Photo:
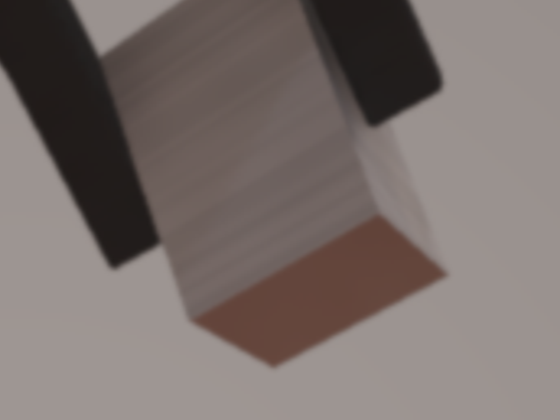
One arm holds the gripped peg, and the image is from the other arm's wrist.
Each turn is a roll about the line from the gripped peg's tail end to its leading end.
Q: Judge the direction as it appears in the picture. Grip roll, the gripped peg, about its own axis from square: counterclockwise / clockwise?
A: counterclockwise

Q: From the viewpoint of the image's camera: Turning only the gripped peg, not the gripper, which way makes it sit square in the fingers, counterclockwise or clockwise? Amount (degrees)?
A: clockwise, 5°
